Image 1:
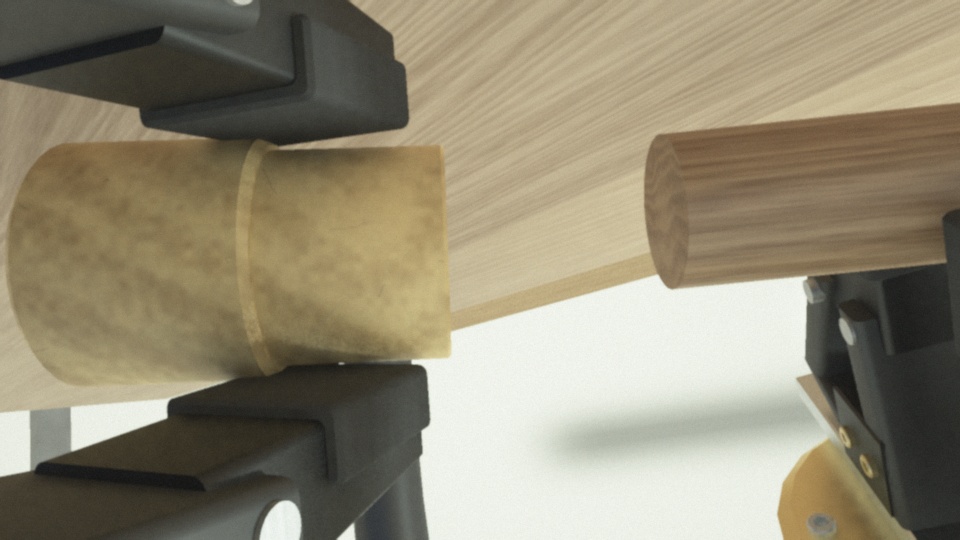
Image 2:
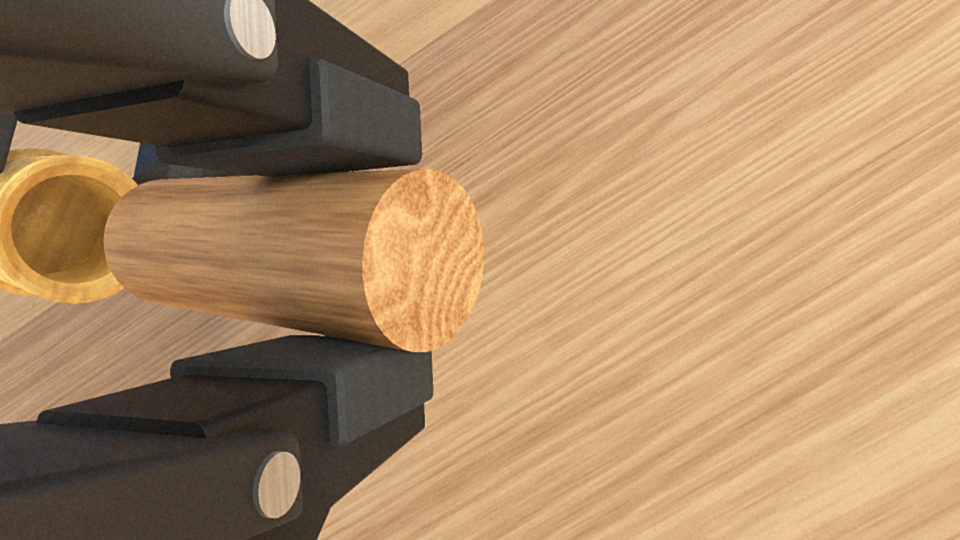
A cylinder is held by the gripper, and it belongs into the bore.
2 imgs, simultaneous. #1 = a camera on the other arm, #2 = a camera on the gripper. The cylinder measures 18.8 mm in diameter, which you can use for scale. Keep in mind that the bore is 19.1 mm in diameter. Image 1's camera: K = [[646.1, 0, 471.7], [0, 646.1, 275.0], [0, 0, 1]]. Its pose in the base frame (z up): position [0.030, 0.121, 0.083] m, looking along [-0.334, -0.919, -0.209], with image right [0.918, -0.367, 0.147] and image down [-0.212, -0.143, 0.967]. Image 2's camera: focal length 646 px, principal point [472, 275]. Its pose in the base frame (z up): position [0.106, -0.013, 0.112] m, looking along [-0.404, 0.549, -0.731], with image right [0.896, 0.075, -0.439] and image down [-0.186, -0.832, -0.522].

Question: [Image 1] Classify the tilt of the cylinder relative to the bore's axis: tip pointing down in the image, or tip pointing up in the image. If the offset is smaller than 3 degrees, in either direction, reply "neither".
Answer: Down
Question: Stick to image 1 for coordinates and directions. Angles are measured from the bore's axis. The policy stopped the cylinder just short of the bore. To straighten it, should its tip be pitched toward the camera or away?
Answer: Its tip should be pitched toward the camera.
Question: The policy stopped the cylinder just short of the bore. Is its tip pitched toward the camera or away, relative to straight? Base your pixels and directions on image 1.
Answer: Its tip is pitched away from the camera.
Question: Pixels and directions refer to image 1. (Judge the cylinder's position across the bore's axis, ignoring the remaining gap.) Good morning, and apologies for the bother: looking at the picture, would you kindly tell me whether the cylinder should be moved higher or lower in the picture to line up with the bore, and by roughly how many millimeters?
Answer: Lower, by 3.9 mm
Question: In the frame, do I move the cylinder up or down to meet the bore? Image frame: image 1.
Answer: down
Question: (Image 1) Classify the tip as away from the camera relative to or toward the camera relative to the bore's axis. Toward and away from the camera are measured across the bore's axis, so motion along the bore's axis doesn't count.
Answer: Toward
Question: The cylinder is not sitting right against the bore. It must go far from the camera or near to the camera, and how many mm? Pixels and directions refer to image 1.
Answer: Far from the camera, by 1.2 mm.
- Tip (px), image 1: [663, 212]
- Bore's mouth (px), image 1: [447, 252]
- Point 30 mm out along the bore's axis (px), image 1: [690, 243]
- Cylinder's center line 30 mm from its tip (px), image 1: [914, 187]
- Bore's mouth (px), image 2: [79, 230]
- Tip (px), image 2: [169, 242]
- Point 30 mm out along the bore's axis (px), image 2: [151, 243]
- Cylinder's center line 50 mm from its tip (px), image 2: [414, 260]
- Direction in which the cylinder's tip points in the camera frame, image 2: [-0.80, -0.07, 0.60]
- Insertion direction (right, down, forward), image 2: [-0.74, -0.11, 0.66]
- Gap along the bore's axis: 26.4 mm
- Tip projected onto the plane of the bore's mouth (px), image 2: [105, 231]
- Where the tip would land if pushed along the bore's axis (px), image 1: [446, 220]
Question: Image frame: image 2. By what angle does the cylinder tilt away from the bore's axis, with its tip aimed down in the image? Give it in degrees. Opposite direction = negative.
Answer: 3
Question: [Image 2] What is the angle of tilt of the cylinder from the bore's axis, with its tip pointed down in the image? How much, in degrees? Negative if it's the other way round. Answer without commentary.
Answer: 3
